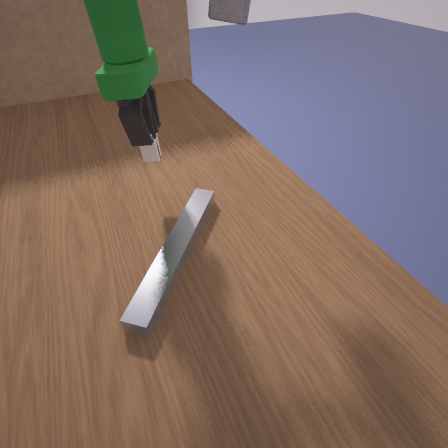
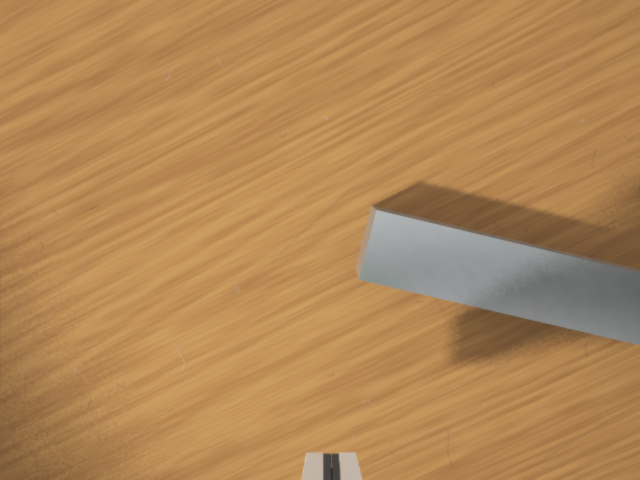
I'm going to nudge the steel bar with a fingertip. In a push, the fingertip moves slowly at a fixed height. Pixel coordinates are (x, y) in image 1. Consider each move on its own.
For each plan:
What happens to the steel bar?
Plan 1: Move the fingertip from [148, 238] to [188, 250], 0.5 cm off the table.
It slides, and turns clockwise by about 15° (seen from above).
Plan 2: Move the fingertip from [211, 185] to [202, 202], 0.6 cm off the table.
It slides along with almost no turn.
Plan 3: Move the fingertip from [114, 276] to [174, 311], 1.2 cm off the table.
It slides, and turns counterclockwise by about 25° (seen from above).
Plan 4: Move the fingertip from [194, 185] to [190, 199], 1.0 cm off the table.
It slides along with almost no turn.
